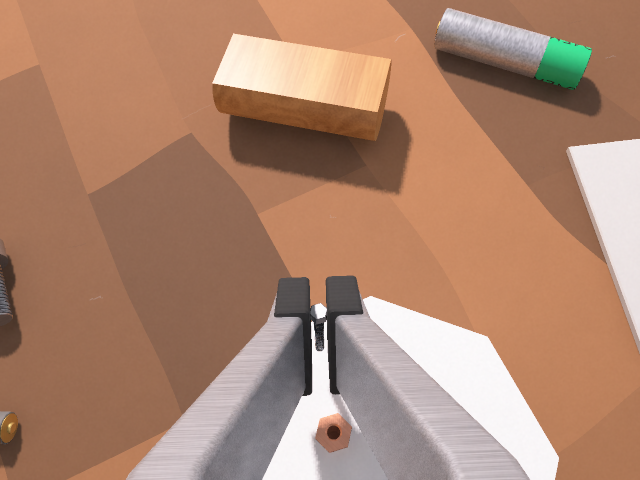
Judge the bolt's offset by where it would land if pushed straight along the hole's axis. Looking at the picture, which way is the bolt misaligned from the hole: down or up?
Up
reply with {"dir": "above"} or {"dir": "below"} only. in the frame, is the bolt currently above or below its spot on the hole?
{"dir": "above"}
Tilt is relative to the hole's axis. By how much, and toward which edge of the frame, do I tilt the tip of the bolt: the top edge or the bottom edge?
7° toward the top edge
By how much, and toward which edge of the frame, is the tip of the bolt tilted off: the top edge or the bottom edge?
7° toward the bottom edge
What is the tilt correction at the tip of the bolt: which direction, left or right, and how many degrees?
Right, 2°
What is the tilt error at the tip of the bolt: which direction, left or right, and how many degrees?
Left, 2°
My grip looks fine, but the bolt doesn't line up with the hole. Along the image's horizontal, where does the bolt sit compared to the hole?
To the left of it.
